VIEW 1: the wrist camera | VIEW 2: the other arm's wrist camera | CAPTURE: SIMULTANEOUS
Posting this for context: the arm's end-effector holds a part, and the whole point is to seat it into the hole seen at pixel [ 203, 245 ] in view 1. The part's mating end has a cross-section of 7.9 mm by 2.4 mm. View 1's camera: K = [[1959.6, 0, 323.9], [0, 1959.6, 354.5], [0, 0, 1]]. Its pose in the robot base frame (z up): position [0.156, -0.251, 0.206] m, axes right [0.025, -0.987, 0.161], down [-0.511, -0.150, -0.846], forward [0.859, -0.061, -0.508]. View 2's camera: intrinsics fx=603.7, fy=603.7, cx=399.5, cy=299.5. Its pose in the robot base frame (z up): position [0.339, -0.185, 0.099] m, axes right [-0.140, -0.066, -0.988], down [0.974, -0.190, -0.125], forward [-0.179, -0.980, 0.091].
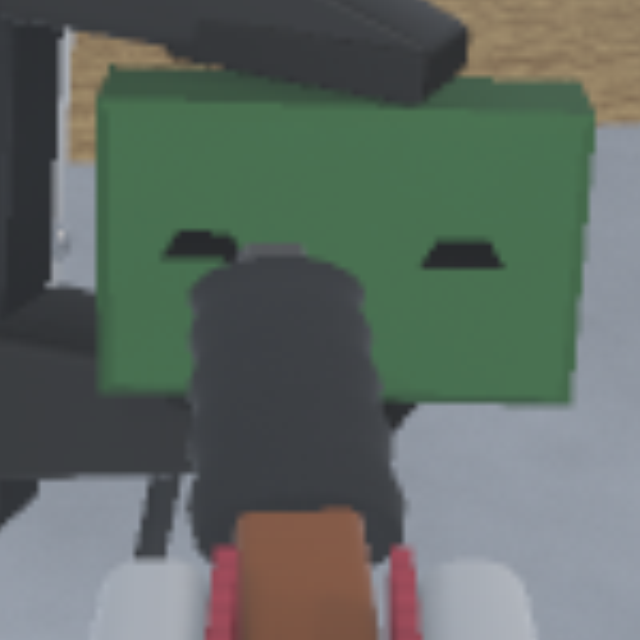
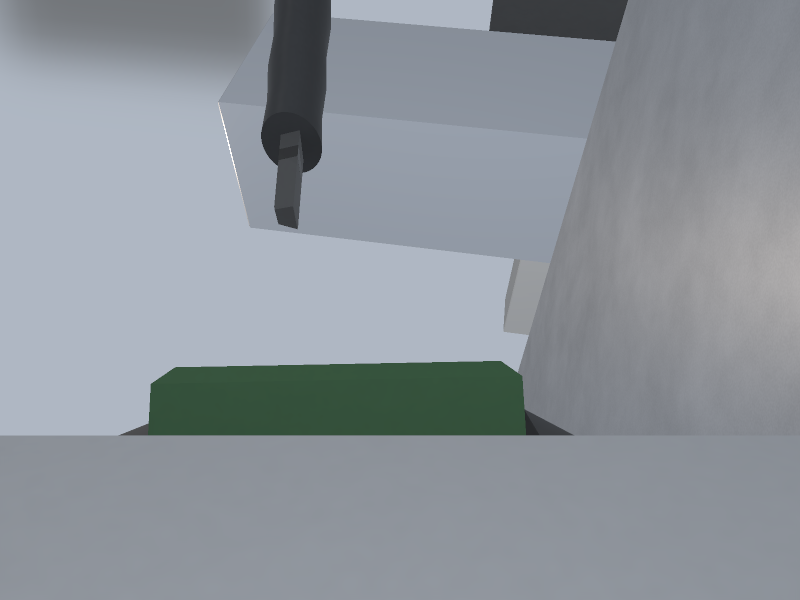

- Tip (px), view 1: (272, 253)
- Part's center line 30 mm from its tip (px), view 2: (303, 12)
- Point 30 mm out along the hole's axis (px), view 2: (331, 112)
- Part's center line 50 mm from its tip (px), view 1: (297, 520)
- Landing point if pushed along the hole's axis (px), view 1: (277, 192)
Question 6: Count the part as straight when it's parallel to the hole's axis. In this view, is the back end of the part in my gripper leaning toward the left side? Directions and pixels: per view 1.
No
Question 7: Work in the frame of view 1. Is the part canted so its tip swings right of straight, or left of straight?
Left
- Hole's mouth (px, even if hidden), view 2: (332, 372)
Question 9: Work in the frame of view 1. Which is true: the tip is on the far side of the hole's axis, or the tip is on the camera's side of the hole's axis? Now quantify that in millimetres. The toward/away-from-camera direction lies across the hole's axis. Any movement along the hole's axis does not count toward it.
Camera's side, 6.7 mm
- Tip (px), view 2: (285, 217)
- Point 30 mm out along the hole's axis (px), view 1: (185, 350)
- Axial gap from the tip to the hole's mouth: 19.8 mm
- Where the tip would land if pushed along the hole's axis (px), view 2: (284, 378)
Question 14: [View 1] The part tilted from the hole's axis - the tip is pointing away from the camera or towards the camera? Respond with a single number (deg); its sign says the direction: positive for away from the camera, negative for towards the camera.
-3.2
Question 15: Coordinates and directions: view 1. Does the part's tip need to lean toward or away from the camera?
It needs to lean away from the camera.
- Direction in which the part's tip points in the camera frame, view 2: [-0.03, 0.97, -0.25]
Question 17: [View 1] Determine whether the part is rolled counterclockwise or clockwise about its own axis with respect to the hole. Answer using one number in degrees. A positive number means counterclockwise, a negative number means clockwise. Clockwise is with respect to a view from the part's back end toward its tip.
2.0
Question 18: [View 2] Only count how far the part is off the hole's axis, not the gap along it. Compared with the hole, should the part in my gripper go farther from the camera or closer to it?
It should go closer to the camera.
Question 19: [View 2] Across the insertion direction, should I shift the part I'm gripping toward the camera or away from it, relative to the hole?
I should shift it toward the camera.
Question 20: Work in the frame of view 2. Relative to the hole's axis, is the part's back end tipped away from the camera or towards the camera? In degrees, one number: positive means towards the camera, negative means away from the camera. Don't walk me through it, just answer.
-3.1
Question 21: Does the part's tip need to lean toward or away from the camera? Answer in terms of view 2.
It needs to lean away from the camera.
